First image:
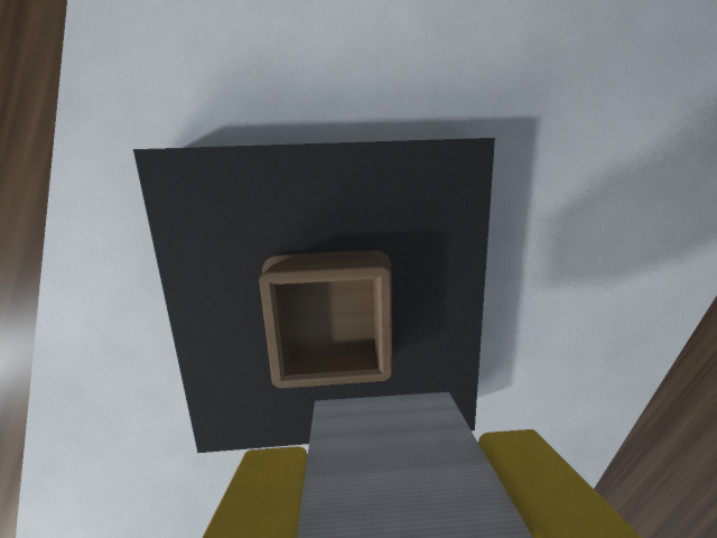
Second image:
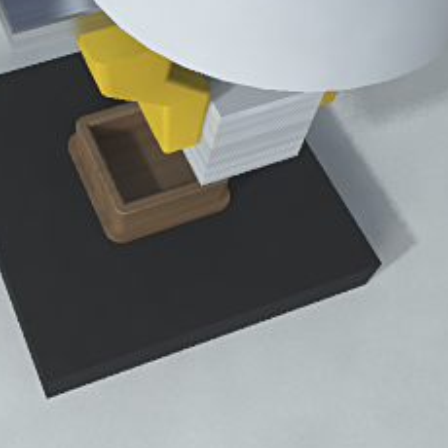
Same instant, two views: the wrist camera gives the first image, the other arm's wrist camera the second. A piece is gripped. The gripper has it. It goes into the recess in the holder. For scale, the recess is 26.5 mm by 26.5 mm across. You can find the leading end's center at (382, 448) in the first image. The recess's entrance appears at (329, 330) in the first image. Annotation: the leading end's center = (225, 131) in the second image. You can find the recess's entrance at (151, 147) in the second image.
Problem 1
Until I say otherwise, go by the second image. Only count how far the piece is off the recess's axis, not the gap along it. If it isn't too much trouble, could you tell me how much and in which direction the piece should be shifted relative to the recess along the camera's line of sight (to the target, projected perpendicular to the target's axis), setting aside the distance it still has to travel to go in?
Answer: 6.0 mm away from the camera

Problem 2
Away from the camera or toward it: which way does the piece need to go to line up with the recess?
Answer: away

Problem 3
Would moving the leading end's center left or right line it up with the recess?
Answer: Left

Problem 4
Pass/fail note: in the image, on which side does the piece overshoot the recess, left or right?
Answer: Right
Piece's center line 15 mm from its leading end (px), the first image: (396, 530)
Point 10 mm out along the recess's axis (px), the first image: (327, 349)
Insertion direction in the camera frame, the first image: [-0.06, -0.24, 0.97]
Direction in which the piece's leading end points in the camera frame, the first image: [-0.06, -0.22, 0.97]
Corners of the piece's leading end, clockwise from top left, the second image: (163, 108), (247, 83), (290, 155), (202, 183)
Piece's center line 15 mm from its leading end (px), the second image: (236, 94)
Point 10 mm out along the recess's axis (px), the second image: (155, 127)
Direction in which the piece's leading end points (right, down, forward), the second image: [0.01, 0.53, 0.85]
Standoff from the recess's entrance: 23.8 mm
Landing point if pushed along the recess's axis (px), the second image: (210, 181)
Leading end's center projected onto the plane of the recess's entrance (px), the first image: (370, 377)

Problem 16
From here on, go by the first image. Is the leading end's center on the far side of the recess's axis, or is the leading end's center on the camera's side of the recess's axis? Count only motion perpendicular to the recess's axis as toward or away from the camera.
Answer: Far side

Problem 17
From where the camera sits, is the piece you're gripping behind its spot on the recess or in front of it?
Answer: Behind

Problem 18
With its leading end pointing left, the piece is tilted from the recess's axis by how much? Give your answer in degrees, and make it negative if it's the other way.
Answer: 0

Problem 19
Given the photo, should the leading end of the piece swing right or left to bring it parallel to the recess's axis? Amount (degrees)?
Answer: 0°
